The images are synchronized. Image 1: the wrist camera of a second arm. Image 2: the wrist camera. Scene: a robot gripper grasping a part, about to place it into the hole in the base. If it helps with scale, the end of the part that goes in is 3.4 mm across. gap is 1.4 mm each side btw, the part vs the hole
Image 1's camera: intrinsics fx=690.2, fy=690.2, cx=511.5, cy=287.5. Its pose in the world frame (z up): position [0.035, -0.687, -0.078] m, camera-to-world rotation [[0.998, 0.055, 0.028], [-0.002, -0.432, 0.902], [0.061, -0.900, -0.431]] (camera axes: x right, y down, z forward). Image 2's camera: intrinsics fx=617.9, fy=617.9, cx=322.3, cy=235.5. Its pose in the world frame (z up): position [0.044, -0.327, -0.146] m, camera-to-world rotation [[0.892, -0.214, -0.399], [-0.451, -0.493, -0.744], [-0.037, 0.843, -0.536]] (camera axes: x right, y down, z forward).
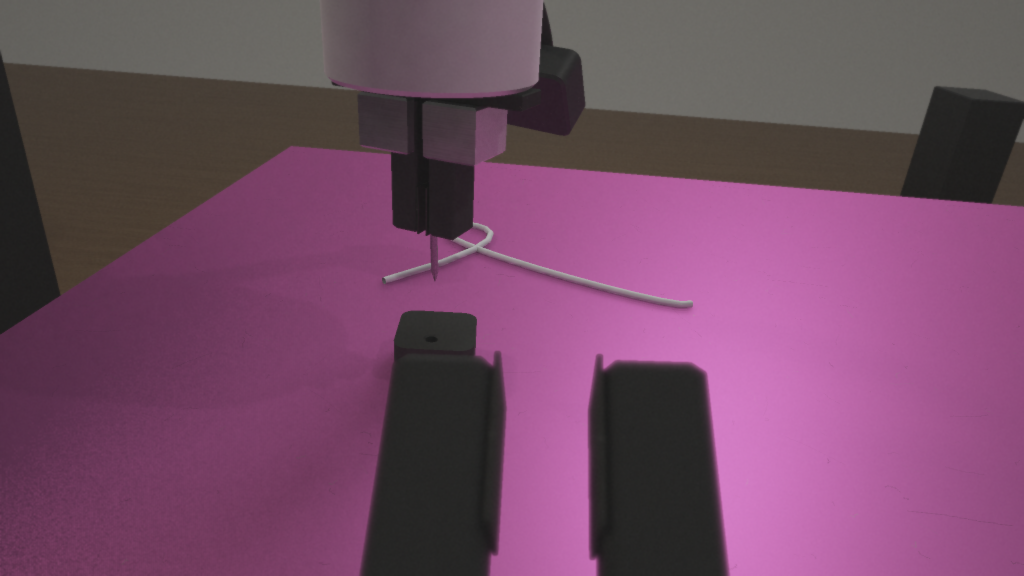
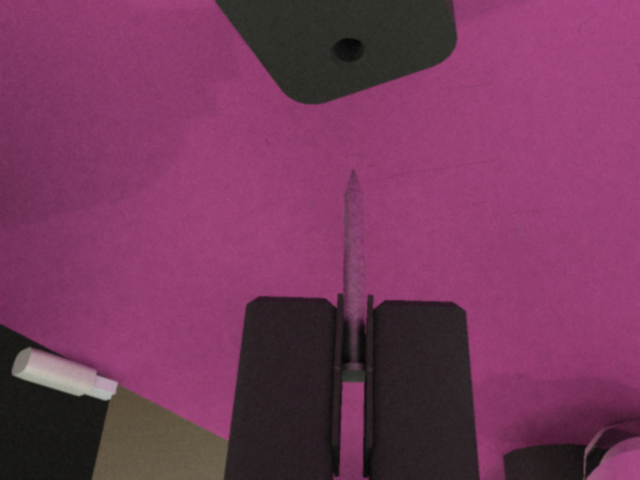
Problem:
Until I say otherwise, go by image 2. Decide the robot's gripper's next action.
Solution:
Swing the part's back end 6° nearer to the camera, pivoting on its tip. Shift the part 1 mm to the left. Then push it straight in.
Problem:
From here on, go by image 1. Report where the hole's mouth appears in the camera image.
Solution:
(431, 338)
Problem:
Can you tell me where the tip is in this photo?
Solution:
(435, 281)
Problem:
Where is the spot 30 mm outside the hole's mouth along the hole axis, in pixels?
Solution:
(432, 281)
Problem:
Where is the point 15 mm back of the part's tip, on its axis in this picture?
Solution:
(434, 252)
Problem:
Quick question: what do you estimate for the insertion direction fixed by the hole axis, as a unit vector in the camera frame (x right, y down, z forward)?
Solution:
[-0.06, 0.90, 0.43]
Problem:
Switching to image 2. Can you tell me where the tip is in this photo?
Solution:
(353, 170)
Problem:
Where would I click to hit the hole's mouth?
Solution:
(349, 52)
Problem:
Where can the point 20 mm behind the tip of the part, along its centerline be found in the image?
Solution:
(353, 278)
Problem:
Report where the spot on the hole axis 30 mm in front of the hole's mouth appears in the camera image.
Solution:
(346, 171)
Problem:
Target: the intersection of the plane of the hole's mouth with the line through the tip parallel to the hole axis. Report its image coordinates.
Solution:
(355, 50)
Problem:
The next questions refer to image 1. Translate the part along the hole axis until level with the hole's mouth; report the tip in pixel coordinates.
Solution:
(434, 338)
